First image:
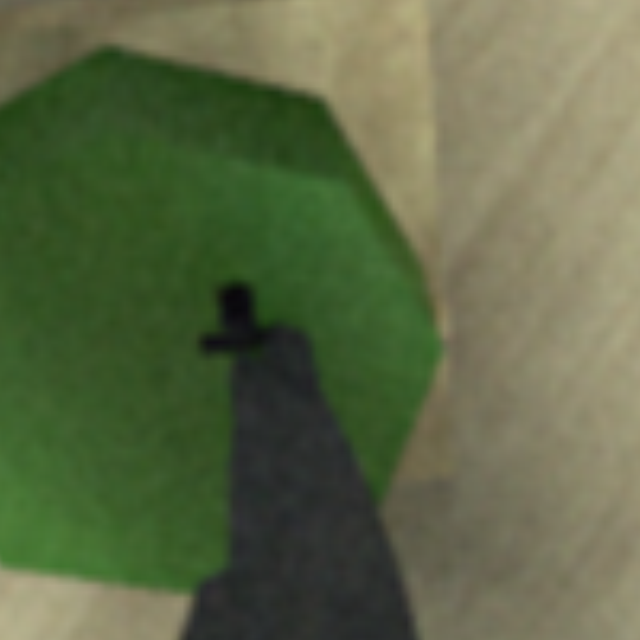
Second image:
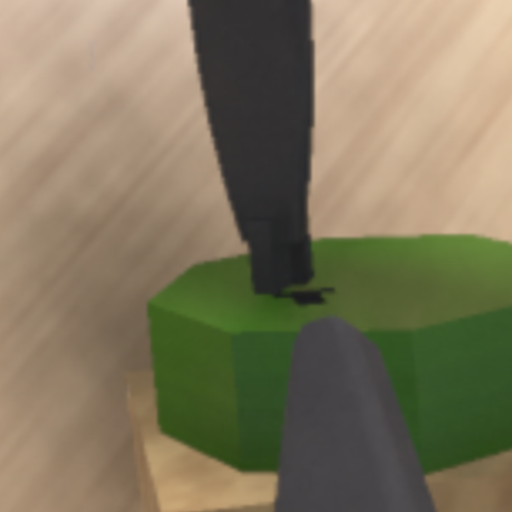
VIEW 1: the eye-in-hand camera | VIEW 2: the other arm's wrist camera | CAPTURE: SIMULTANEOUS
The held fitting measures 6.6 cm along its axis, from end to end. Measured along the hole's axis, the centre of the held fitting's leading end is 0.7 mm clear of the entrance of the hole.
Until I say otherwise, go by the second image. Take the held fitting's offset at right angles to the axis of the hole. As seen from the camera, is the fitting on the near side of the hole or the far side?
far
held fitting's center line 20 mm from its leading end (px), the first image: [303, 500]
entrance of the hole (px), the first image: [238, 317]

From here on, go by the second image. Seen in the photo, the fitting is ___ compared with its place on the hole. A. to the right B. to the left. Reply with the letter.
B

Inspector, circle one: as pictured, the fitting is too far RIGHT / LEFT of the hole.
Left

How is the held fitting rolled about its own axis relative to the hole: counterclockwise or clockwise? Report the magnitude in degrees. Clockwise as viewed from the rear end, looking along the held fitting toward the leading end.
34° clockwise
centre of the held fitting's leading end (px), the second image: [276, 287]
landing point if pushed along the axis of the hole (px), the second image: [277, 293]
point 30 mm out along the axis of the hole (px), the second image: [285, 31]
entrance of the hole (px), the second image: [307, 297]
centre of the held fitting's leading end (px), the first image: [276, 351]

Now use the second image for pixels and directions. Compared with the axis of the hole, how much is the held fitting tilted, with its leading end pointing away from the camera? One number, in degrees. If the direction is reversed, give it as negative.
0
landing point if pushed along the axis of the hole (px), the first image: [276, 347]
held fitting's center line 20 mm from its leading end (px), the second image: [260, 114]
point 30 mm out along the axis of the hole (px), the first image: [270, 550]
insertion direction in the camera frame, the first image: [-0.14, -0.67, 0.73]
